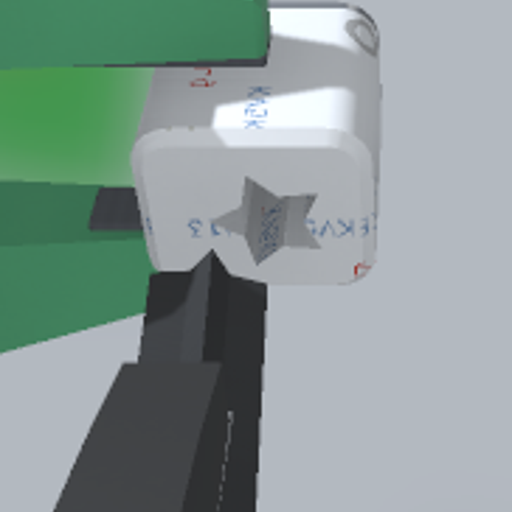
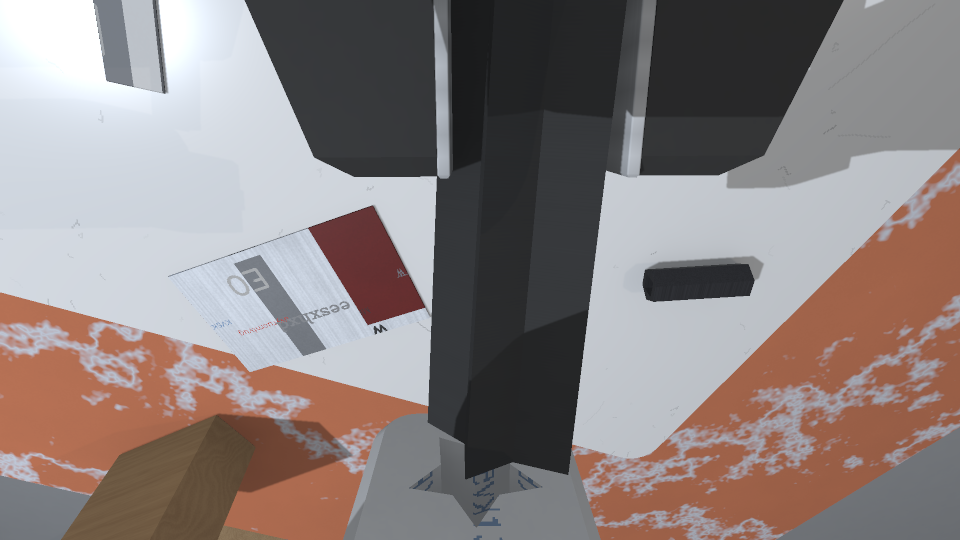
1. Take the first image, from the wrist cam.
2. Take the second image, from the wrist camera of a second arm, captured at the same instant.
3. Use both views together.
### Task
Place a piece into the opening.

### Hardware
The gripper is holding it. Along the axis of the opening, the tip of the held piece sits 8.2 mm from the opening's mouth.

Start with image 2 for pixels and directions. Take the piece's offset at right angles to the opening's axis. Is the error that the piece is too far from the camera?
No
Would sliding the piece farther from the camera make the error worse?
No
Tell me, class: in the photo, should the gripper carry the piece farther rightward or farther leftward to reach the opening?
It should carry it farther leftward.
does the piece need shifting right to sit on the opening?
no
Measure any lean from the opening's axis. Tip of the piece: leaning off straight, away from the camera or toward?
Toward
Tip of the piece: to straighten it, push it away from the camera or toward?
Away
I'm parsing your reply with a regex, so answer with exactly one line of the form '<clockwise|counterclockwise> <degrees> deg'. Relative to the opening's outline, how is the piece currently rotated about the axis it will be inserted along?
clockwise 29 deg
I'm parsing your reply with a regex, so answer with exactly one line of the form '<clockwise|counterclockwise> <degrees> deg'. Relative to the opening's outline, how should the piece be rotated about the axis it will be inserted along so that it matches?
counterclockwise 29 deg
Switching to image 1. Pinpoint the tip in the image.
(208, 291)
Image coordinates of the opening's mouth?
(270, 222)
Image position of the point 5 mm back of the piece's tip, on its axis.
(204, 328)
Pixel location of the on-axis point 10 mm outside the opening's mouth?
(261, 288)
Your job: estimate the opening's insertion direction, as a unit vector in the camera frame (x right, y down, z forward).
[0.00, -0.68, 0.73]
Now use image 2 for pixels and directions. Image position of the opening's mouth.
(475, 472)
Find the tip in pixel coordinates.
(503, 434)
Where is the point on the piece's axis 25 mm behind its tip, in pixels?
(531, 84)
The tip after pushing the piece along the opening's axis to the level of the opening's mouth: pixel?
(501, 520)
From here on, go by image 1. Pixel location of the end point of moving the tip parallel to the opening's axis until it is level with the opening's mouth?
(218, 237)
